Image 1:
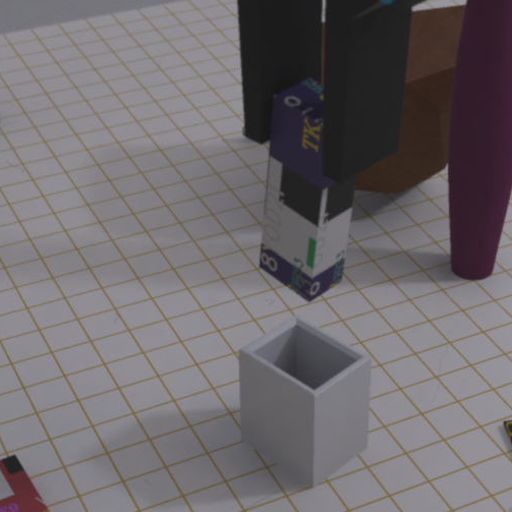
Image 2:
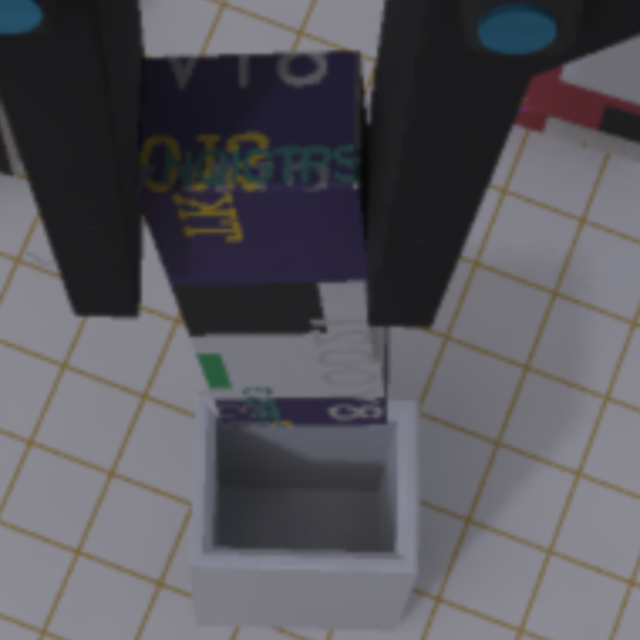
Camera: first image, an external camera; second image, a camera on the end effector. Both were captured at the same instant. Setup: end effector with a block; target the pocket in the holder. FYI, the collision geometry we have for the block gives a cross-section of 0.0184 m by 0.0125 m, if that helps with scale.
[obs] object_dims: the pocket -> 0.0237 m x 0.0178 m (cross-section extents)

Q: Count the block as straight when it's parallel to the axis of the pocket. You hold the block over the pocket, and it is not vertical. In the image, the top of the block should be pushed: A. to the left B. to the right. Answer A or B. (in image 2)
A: B
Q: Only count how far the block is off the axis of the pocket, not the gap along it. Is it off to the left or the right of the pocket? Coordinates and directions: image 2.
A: left
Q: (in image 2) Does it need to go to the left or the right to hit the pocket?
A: right
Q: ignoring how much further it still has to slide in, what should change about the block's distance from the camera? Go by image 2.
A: make it closer
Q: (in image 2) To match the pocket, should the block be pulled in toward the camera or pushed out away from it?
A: Pulled in
